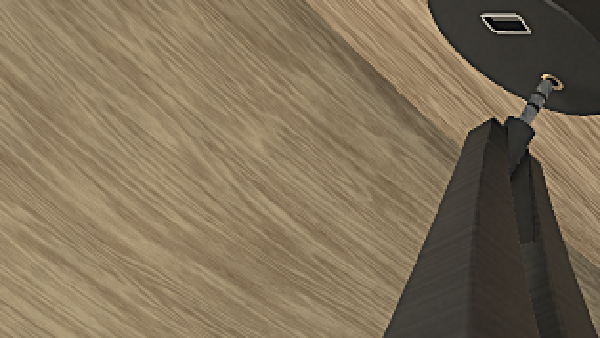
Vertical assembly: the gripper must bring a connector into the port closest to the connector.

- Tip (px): (548, 82)
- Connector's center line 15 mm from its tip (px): (519, 129)
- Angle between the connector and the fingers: 40°
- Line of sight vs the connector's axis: 65°
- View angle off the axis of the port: 65°
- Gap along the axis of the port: 1.7 mm
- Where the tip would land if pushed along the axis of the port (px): (551, 77)

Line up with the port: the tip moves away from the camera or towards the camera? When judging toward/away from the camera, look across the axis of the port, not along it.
Away

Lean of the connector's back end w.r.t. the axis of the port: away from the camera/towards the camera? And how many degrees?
0°
